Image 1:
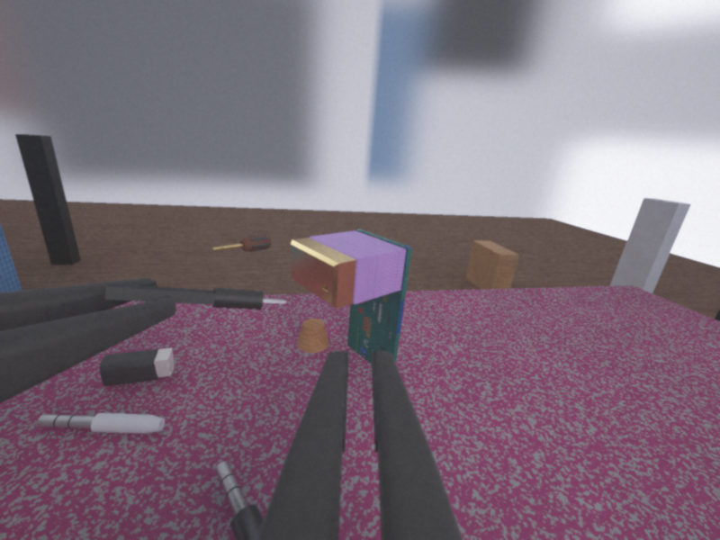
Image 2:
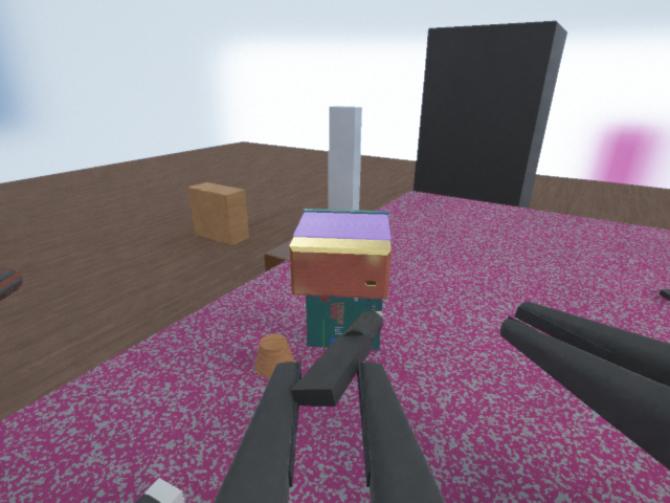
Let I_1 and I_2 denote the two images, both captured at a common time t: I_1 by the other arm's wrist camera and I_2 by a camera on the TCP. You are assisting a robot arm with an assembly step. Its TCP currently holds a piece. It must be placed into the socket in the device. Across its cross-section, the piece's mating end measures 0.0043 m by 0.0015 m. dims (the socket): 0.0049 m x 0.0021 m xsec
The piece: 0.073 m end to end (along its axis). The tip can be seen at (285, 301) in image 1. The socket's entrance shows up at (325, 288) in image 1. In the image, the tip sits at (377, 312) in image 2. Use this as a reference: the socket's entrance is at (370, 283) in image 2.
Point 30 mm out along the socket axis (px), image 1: (276, 300)
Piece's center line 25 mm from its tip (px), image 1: (233, 298)
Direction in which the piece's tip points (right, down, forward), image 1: [0.87, 0.11, 0.47]
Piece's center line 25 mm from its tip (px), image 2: (362, 333)
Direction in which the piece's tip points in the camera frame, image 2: [0.35, -0.20, 0.91]
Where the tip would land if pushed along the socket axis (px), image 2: (376, 284)
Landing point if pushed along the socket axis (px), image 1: (327, 290)

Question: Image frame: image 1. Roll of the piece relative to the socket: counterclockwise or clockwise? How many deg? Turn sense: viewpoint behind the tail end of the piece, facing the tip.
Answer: Unclear from this view: probably between 2° clockwise and 29° counterclockwise. A closer look or another angle would help.

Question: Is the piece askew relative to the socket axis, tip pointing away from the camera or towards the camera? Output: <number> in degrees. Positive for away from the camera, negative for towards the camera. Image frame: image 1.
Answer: -8

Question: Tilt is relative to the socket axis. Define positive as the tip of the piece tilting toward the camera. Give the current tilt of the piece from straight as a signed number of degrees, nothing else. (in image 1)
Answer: 8

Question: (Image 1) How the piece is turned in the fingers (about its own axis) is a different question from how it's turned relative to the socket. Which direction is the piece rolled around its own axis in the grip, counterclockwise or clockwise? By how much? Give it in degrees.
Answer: Hard to tell from this view: probably between 4° counterclockwise and 35° counterclockwise. A closer look or another angle would help.

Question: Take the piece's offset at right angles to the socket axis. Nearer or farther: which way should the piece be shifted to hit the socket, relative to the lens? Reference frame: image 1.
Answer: Farther

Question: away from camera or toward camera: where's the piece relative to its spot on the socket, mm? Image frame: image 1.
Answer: toward camera, 2.4 mm

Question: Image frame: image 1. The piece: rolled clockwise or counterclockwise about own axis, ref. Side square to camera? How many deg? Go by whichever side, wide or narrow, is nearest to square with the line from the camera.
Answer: Hard to tell from this view: somewhere between 57° clockwise and 2° clockwise. I'd look again from closer, or from another side.

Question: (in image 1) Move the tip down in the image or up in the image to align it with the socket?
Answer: Up

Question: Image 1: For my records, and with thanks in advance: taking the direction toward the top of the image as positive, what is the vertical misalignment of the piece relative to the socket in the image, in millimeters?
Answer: -1.7 mm

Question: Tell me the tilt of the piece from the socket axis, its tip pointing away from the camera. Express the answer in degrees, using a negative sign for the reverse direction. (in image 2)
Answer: 13
